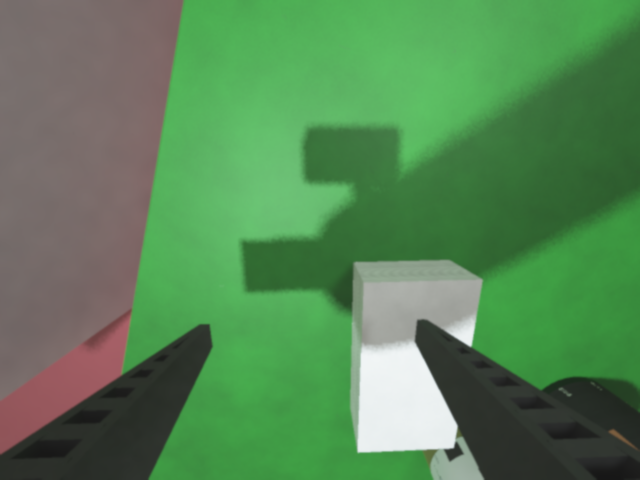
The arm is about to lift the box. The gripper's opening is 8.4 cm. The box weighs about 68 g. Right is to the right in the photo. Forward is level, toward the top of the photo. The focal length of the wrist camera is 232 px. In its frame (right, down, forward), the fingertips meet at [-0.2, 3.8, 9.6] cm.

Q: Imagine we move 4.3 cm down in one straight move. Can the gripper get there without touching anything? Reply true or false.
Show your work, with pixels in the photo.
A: Path of the gripper's tip: [314, 333] to [314, 286]
Height above the table: 6.6 cm to 2.3 cm
After 3.4 cm, a finger hits the box at [397, 283].
Answer: false

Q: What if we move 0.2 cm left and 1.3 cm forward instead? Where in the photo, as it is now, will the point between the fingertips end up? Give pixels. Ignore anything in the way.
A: [308, 305]

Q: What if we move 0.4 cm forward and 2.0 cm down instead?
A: [314, 299]

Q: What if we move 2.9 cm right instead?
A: [384, 331]

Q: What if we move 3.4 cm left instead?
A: [230, 334]
